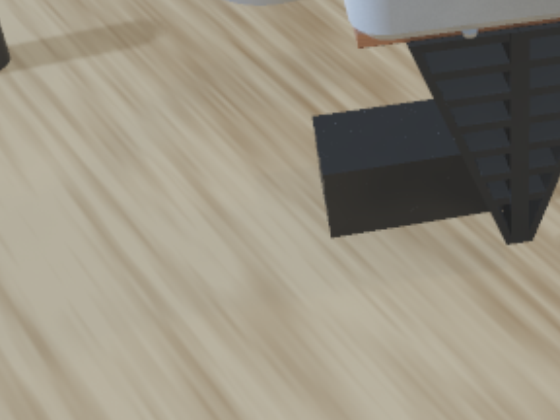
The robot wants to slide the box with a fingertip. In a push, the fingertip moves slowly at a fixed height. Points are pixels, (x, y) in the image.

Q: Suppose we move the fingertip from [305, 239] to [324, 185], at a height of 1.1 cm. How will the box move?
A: It slides, and turns clockwise by about 25° (seen from above).
